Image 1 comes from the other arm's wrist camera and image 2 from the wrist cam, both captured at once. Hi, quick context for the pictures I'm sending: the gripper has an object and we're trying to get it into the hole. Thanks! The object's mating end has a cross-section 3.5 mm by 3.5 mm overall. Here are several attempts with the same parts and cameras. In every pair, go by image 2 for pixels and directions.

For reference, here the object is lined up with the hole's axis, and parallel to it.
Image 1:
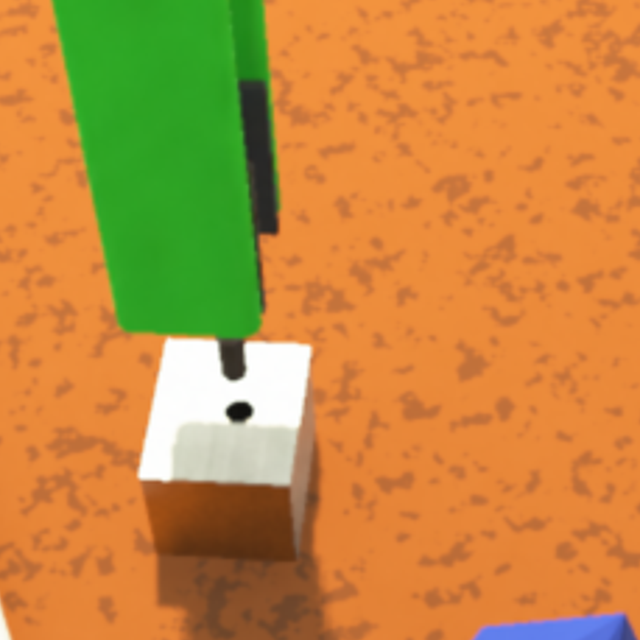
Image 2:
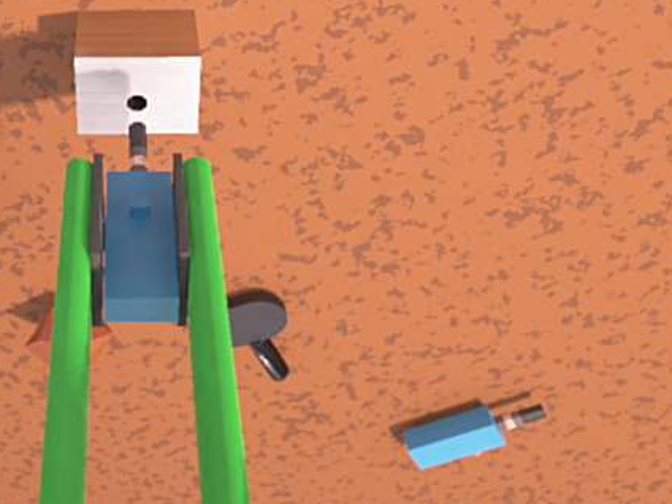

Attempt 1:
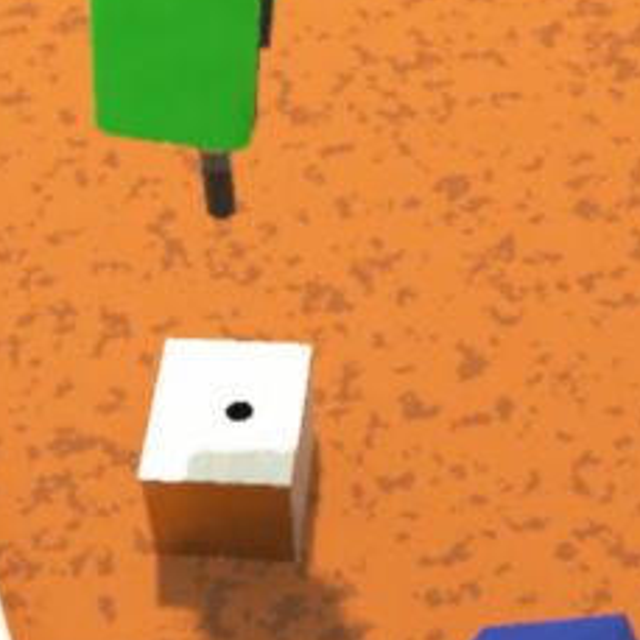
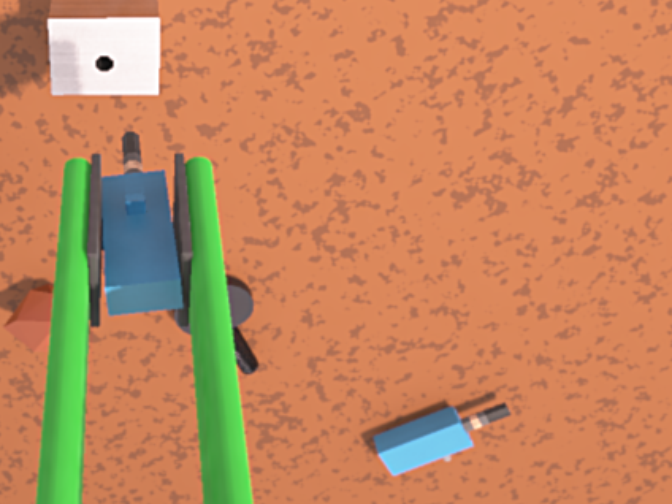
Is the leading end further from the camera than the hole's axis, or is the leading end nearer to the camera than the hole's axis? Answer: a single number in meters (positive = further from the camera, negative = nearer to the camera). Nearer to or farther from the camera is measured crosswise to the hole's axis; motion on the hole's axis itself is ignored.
-0.0005
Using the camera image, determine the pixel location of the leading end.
(130, 138)
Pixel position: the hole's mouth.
(104, 63)

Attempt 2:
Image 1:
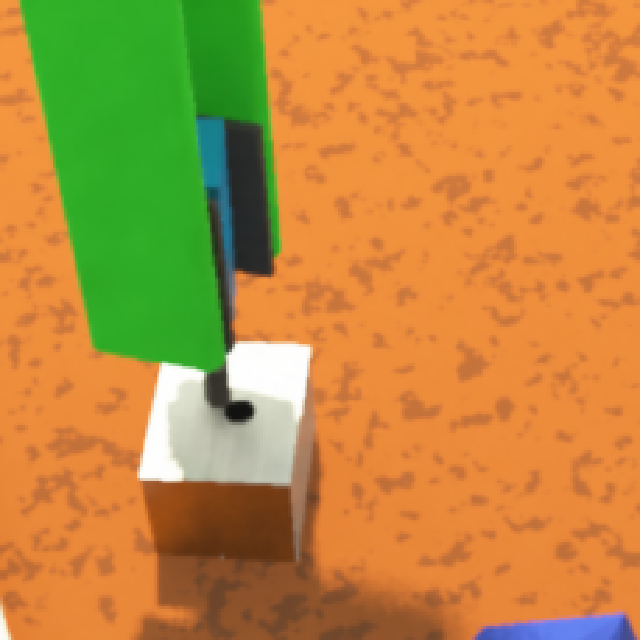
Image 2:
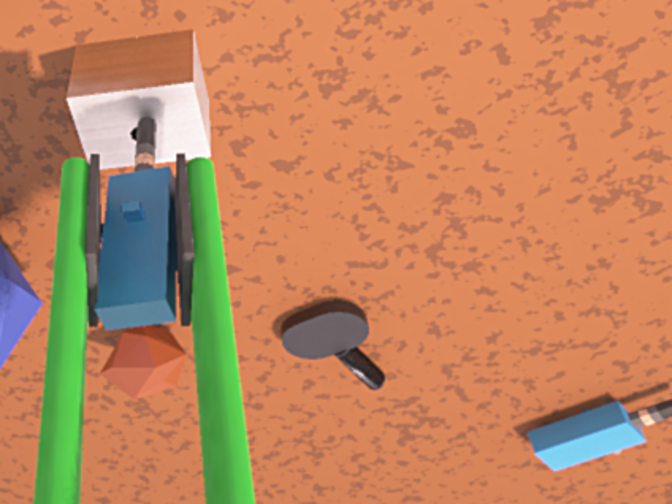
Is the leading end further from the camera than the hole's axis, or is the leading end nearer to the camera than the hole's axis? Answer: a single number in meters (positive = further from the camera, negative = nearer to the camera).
-0.0034
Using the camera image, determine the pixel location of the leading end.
(147, 123)
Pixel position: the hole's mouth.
(141, 134)

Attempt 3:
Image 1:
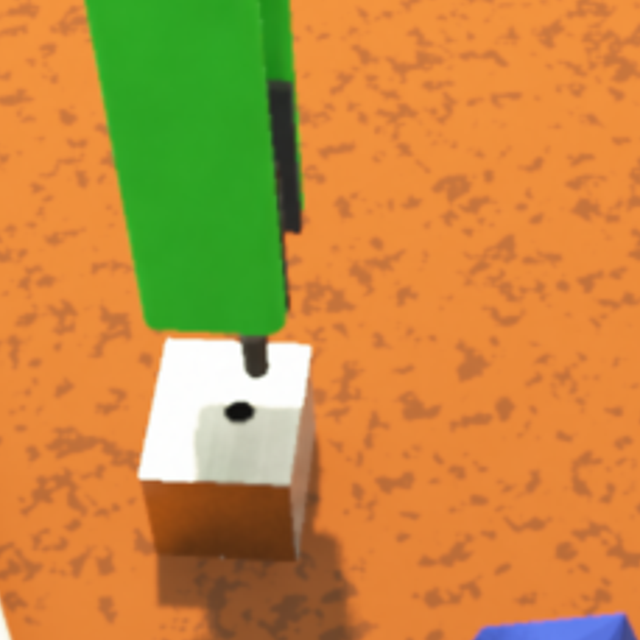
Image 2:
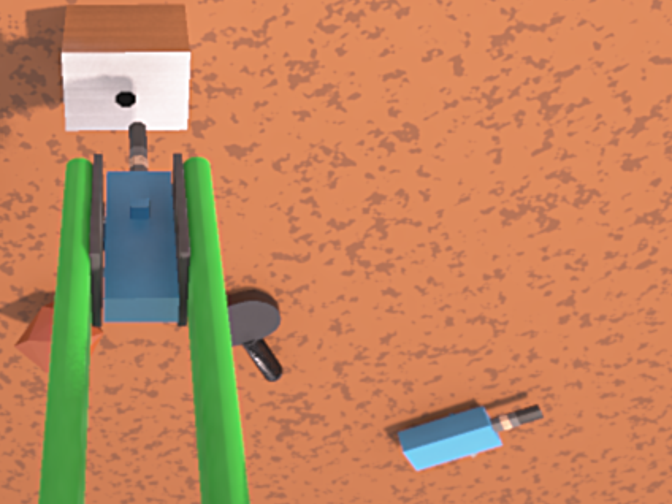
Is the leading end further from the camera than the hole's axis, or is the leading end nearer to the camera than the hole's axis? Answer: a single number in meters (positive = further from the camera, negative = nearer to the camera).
0.0025
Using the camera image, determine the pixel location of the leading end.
(137, 127)
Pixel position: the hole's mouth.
(125, 99)
